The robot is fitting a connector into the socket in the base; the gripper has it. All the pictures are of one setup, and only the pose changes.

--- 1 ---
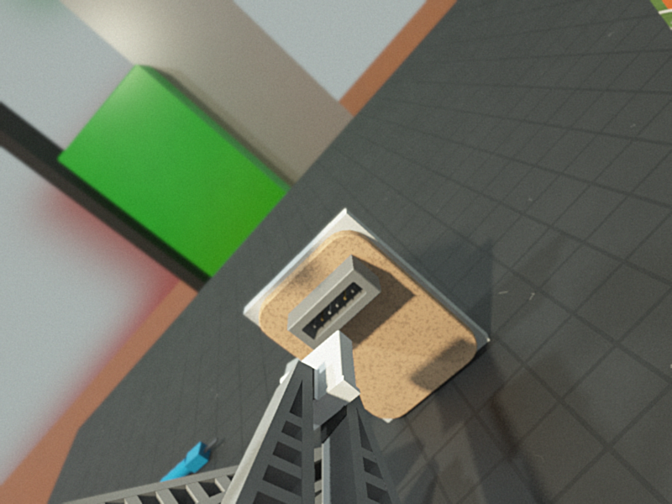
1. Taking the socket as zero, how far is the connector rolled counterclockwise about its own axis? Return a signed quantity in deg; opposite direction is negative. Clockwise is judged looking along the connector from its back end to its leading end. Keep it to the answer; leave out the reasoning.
-1.8

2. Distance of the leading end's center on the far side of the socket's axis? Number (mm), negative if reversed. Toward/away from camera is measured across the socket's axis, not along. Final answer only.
3

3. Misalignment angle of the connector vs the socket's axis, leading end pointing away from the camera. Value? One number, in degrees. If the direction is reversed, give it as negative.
0.0

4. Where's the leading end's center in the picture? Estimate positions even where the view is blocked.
(315, 360)

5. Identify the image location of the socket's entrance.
(333, 311)

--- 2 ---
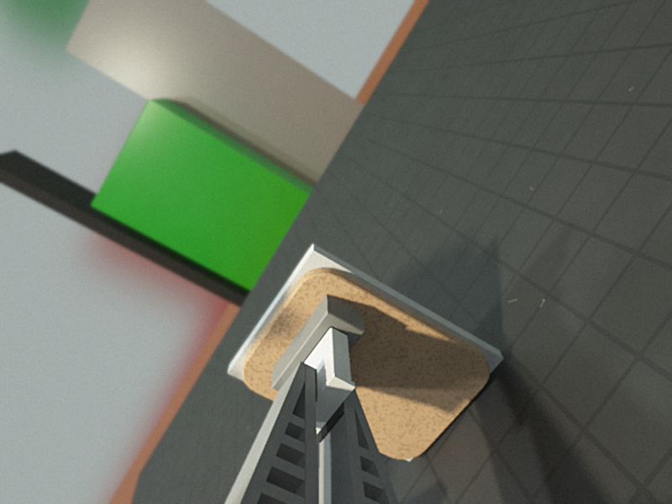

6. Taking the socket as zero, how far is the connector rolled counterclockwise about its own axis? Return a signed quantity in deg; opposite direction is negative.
0.0

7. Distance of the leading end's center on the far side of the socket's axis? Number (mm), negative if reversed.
0

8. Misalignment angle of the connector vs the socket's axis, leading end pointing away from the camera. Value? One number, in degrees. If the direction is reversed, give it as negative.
0.0

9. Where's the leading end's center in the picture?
(316, 361)

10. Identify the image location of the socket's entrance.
(316, 360)

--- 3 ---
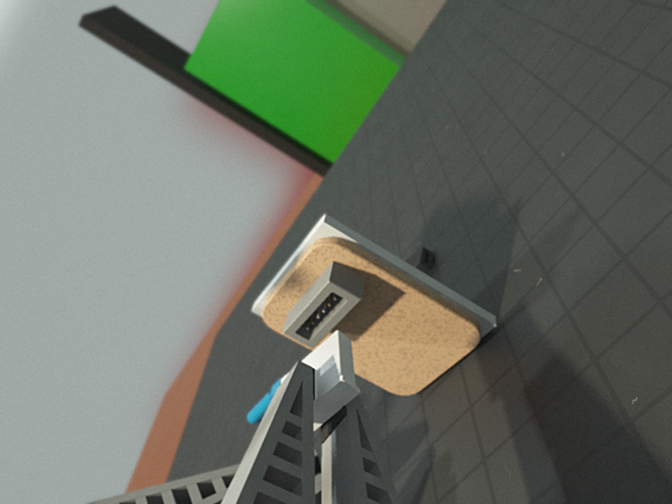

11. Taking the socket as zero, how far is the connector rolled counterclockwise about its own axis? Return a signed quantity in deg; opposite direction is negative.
-11.2

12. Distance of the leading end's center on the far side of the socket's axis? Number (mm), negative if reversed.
-10

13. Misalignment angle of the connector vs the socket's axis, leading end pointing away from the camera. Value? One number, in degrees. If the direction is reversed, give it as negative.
14.5

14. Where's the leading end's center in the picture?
(315, 360)

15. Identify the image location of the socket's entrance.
(320, 317)

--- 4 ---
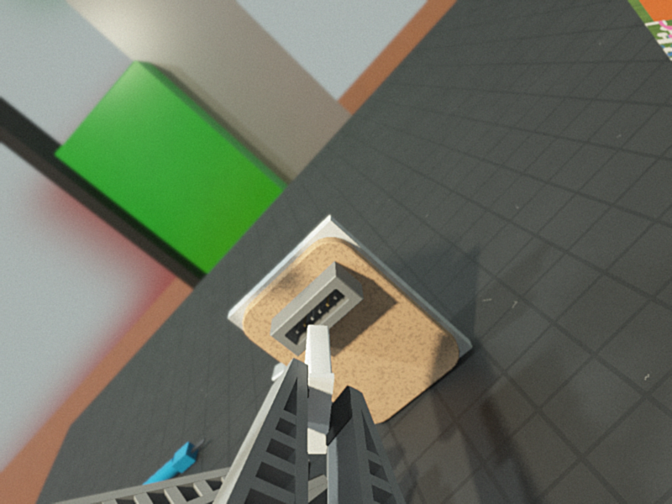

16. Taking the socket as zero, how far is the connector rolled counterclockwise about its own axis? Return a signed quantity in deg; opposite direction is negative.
39.6

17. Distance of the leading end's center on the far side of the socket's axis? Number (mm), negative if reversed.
0

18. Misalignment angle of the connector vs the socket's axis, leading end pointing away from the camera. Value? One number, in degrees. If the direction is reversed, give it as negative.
-1.8

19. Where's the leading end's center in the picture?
(315, 359)

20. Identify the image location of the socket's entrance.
(316, 317)

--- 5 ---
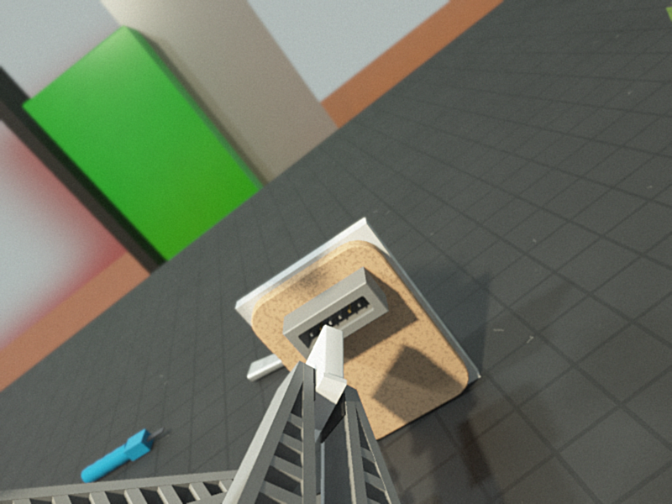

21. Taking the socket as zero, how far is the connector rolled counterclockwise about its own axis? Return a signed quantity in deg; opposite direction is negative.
32.2

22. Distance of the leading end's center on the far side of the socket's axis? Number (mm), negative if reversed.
5

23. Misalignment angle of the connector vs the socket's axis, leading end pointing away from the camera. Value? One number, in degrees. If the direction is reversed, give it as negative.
-1.6

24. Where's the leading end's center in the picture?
(318, 359)

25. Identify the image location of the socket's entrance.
(335, 323)

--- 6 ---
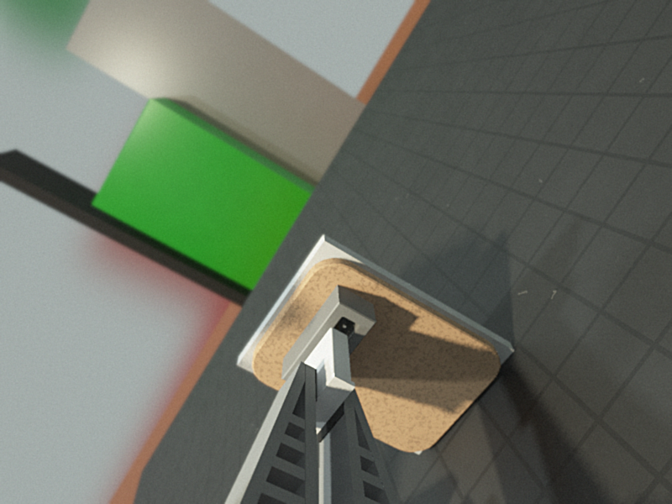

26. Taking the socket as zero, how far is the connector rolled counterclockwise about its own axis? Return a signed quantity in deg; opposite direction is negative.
0.0

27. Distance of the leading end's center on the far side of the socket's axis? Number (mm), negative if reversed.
3

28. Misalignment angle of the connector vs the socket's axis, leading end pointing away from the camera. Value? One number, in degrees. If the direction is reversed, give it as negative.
0.0

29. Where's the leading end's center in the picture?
(316, 361)

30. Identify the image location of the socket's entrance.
(327, 351)

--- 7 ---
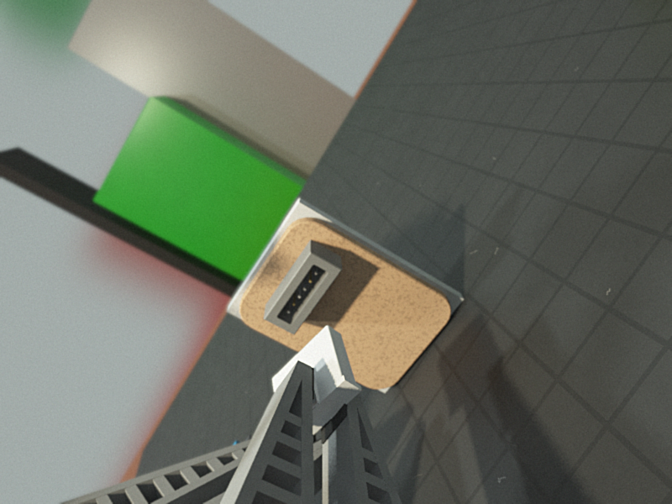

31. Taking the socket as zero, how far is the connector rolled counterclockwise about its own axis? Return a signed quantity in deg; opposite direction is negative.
-9.7

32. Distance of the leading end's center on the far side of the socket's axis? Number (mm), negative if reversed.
0

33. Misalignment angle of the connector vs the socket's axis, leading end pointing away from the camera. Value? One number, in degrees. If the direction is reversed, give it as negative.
-4.7

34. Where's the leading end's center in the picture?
(306, 356)

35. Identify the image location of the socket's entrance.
(302, 295)

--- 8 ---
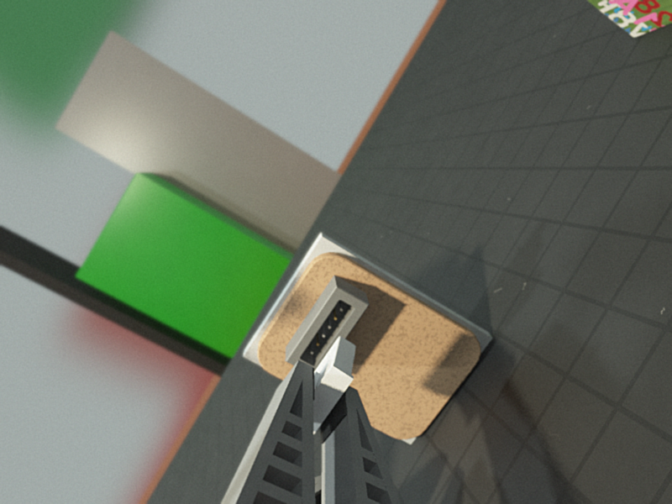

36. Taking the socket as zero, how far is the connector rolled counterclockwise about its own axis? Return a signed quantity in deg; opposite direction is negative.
0.0

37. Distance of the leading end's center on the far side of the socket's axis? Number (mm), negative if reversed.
3

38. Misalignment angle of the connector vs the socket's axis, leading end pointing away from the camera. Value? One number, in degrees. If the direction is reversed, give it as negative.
6.8

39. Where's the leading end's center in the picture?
(325, 372)

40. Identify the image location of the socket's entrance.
(326, 333)
